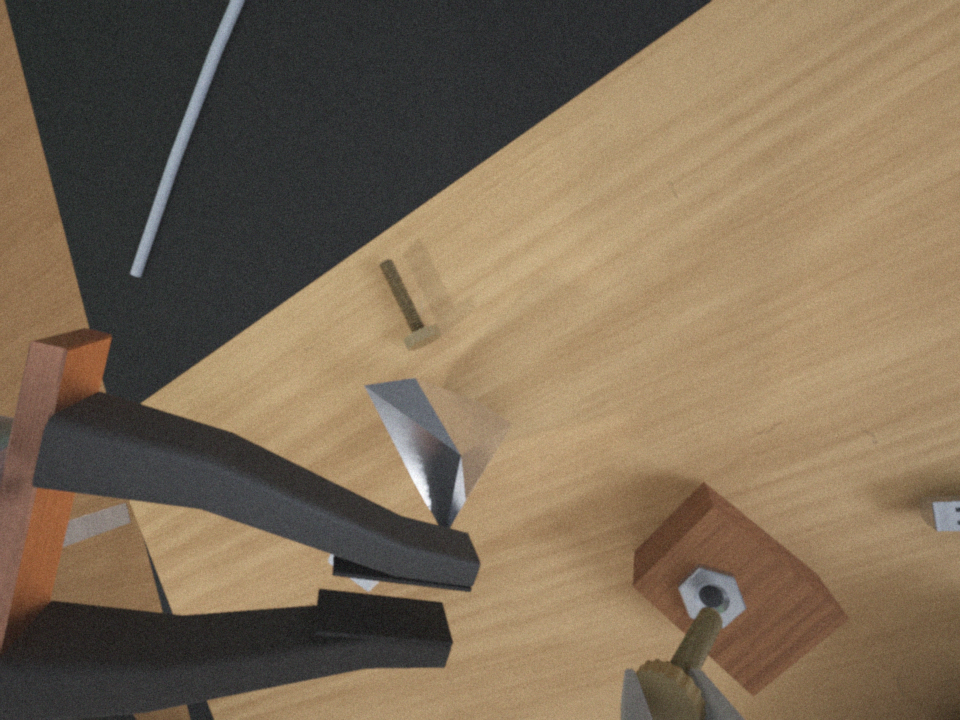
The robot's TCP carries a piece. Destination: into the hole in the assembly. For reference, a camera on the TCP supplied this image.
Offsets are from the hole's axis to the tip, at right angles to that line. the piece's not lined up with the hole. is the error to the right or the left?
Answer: to the left
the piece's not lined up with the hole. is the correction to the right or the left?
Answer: to the right
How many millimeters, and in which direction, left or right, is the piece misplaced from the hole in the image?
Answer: 1.3 mm, left
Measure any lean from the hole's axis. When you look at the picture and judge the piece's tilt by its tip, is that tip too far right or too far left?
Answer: The tip is too far right.
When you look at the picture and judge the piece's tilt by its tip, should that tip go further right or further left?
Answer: The tip should go further left.
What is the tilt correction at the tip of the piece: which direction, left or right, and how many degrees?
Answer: Left, 21°
